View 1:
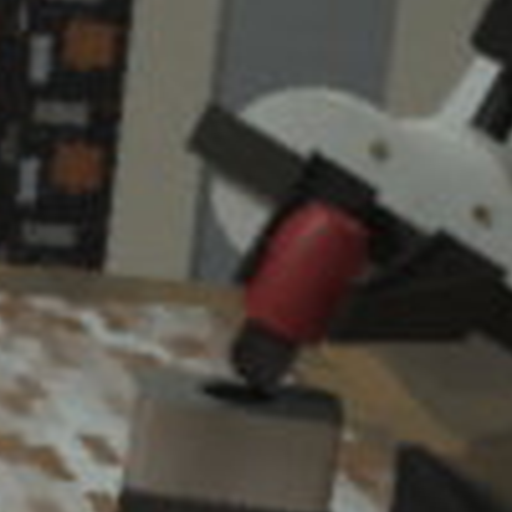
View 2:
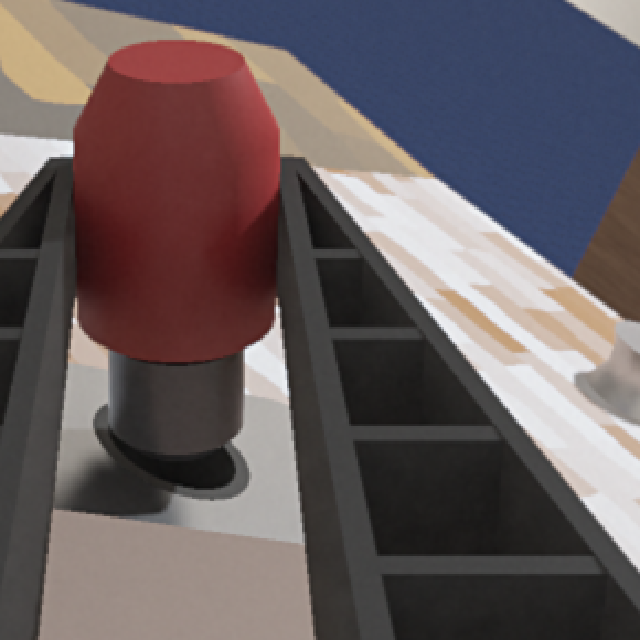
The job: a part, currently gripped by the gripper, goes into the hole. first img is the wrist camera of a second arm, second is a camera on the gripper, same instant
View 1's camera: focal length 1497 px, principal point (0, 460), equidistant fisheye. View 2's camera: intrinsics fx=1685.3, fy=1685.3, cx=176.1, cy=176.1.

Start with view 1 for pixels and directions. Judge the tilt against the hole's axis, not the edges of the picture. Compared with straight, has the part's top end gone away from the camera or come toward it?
Toward
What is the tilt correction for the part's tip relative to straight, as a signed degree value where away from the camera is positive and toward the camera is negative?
-4°
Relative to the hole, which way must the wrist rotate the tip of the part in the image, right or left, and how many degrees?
Right, 21 degrees
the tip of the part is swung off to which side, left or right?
left
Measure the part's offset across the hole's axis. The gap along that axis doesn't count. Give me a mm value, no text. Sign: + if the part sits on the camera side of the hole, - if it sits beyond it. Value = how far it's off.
-3.5
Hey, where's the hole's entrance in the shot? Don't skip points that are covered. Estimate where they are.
(238, 393)
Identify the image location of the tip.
(249, 375)
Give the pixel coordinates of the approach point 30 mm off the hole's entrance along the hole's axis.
(257, 259)
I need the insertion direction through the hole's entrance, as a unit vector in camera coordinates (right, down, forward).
[-0.09, 0.94, 0.32]
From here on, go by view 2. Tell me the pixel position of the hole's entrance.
(172, 448)
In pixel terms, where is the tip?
(176, 436)
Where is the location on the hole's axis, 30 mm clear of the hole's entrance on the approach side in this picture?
(281, 201)
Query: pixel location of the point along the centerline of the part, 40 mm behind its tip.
(176, 65)
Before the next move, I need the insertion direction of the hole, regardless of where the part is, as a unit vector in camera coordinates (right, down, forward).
[-0.36, 0.87, 0.33]
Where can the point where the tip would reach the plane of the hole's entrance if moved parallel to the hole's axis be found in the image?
(164, 464)
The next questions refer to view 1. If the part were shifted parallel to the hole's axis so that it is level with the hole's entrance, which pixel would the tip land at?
(247, 390)
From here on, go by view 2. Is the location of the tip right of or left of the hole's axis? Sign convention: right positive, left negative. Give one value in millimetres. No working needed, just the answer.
-0.1
